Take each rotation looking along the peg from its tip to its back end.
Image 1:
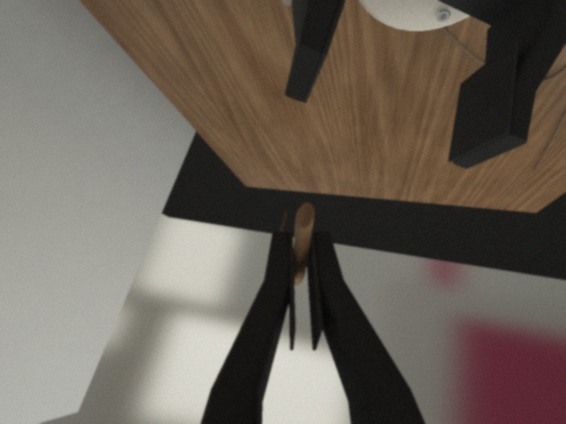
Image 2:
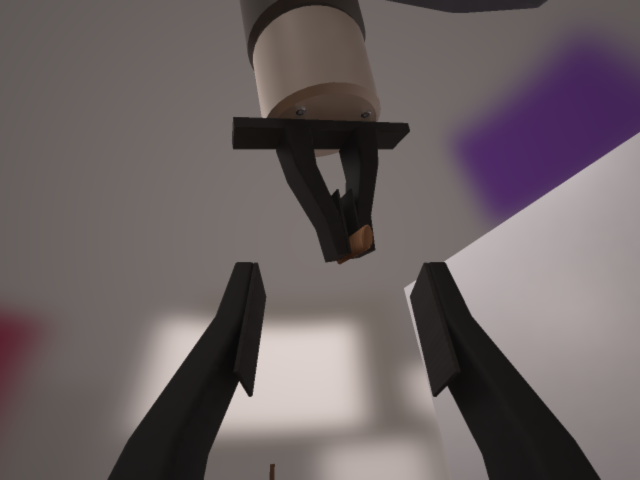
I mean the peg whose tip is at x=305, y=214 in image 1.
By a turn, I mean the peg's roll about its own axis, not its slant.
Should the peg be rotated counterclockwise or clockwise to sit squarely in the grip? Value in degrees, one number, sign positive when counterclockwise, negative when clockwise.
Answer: 14.6
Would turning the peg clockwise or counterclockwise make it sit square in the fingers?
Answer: Counterclockwise
